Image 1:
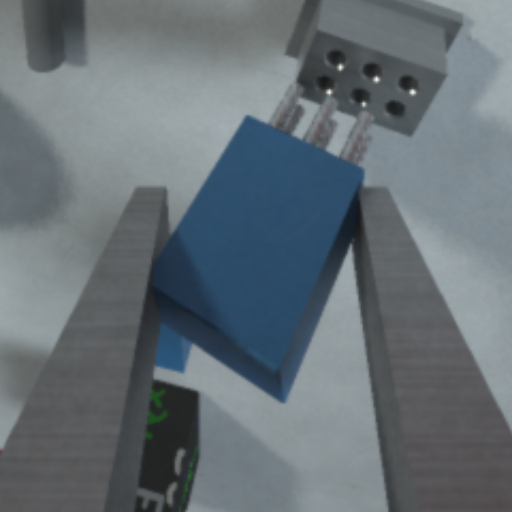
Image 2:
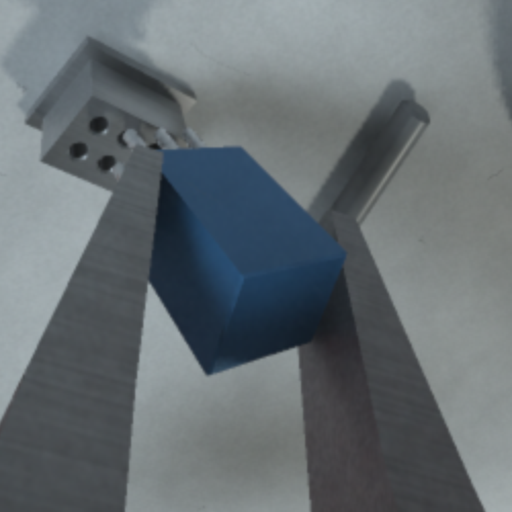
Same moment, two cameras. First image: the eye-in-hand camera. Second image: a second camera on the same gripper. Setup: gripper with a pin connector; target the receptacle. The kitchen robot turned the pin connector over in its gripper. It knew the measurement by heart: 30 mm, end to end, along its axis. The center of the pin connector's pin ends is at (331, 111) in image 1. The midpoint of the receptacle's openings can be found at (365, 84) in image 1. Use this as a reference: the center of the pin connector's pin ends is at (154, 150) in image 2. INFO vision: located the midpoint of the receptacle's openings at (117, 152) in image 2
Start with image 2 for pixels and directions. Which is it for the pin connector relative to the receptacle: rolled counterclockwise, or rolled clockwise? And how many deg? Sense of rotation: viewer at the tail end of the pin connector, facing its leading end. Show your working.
Across its leading end, its midline runs from (147, 170) to (160, 130)
Matched to the receptacle, that would run from (142, 170) to (165, 130)
So it's rolled about 16° counterclockwise
Final answer: 16 degrees counterclockwise

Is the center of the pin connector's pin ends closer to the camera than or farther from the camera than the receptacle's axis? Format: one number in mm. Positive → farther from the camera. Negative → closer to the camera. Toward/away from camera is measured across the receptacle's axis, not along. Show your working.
Image 2: leading end at (154, 150), receptacle at (117, 152)
Image 1: leading end at (331, 111), receptacle at (365, 84)
Let g be the gap along the axis, d the offset away from image 2's camera, and s the offset to the right in image 2
s ≈ 5.4 mm
In image 2 it looks 0.7 mm out along the axis: 0.67 g + 0.75 d - 0.03 s = 0.7
In image 1 it looks 4.2 mm out along the axis: 0.7 g - 0.63 d + 0.32 s = 4.2
Solving: g = 2.5 mm, d = -1.1 mm
Final answer: -1.1

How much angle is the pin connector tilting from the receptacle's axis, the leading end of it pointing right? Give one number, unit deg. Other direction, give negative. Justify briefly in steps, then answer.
Leading end at (154, 150)
30 mm back along its center line: (281, 308)
If it were straight, that would be at (189, 359)
The difference has a component of 100.3 px right
At about 9.53 px/mm, that's 100.3 / 9.53 = 10.5 mm
Its tail end leans asin(10.5 / 30) = 20° that way, so its leading end points left
Final answer: -20
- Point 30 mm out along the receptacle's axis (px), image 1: (346, 313)
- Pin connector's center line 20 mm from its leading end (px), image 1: (260, 250)
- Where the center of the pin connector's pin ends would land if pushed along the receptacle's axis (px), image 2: (152, 138)
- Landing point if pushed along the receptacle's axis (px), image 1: (333, 98)

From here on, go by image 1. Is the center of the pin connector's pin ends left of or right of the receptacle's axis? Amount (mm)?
4.2 mm left

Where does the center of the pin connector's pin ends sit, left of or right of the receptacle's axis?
Left
